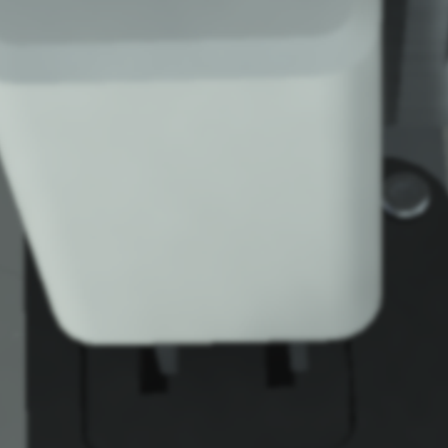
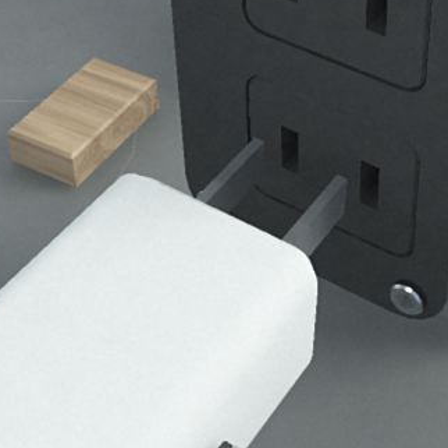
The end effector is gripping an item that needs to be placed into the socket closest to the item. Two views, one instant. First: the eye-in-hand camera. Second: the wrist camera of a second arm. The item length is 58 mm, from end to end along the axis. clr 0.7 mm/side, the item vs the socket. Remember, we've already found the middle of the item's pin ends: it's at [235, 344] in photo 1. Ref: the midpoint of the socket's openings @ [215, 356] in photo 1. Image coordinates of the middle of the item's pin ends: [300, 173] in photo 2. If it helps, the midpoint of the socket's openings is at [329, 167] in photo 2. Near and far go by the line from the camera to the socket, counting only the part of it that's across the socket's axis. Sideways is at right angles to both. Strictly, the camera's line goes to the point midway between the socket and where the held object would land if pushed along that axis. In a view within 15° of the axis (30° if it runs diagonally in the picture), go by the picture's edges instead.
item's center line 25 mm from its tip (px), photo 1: [212, 203]
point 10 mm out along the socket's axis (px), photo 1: [211, 305]
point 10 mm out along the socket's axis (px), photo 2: [286, 211]
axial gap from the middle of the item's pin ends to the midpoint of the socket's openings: 3.7 mm
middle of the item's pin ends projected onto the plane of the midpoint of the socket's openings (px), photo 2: [316, 157]
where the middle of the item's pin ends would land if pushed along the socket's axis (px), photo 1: [236, 362]
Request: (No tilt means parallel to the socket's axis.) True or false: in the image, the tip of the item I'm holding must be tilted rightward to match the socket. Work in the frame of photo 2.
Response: True
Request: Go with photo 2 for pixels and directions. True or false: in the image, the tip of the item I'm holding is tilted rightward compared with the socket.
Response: False
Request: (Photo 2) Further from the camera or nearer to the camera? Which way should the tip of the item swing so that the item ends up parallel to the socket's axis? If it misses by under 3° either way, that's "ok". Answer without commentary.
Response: ok
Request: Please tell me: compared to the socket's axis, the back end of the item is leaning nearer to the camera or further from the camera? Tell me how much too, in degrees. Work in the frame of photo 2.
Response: 1° nearer
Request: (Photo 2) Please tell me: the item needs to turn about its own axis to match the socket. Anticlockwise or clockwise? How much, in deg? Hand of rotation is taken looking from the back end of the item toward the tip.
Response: 3° anticlockwise
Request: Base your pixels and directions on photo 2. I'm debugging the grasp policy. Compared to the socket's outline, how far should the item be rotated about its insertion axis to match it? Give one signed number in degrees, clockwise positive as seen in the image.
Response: -3°
